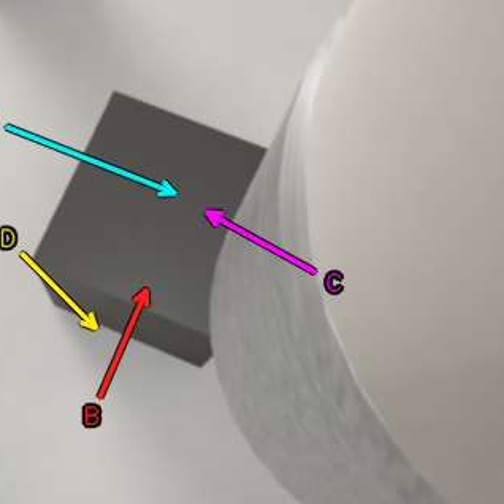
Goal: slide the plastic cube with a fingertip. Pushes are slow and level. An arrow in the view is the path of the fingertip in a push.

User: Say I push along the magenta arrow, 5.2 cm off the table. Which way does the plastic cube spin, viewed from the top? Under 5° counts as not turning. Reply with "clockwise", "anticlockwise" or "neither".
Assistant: anticlockwise
